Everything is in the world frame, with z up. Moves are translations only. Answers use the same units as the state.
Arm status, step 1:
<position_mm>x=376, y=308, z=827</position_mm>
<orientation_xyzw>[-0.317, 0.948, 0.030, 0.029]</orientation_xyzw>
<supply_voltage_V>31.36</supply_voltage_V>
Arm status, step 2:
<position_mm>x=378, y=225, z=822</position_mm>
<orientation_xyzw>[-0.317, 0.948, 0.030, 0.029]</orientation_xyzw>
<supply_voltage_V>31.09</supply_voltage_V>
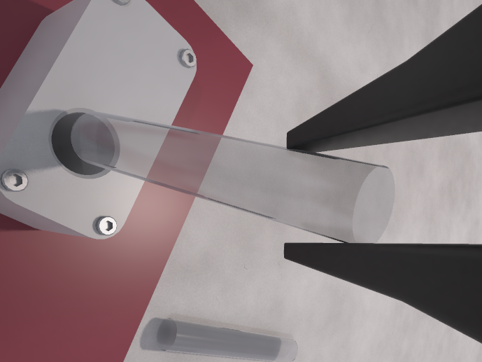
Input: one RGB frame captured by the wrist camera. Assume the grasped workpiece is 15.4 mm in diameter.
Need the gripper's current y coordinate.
225 mm
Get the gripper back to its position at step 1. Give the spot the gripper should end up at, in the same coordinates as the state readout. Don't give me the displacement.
x=376, y=308, z=827
